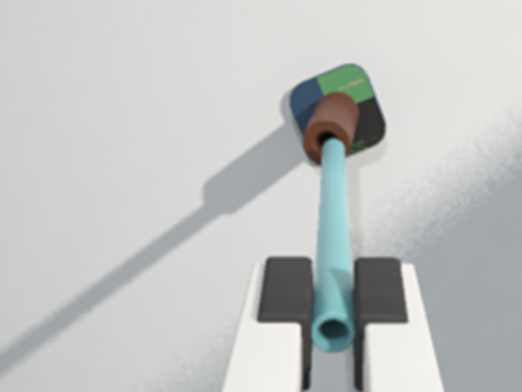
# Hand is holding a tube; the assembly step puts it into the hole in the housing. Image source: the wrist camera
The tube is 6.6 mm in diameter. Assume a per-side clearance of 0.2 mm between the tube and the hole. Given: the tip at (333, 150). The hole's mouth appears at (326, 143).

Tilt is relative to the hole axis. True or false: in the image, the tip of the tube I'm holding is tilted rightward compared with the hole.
False
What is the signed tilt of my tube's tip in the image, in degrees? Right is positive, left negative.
-3°
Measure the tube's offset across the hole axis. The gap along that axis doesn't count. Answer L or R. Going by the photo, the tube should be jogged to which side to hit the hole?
L
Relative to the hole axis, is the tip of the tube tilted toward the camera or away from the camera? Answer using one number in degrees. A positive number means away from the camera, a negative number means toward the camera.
6
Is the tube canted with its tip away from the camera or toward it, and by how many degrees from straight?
Tip away from the camera, 6°
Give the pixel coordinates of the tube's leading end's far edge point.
(330, 160)
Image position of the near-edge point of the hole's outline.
(329, 133)
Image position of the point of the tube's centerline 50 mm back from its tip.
(333, 193)
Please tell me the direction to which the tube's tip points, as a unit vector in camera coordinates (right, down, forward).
[-0.02, -0.39, 0.92]
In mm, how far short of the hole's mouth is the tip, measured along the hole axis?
7 mm
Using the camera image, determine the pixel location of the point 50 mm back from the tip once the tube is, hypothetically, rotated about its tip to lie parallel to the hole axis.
(314, 208)
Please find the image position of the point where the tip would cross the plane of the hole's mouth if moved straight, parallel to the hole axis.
(335, 144)
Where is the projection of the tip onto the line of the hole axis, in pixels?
(324, 149)
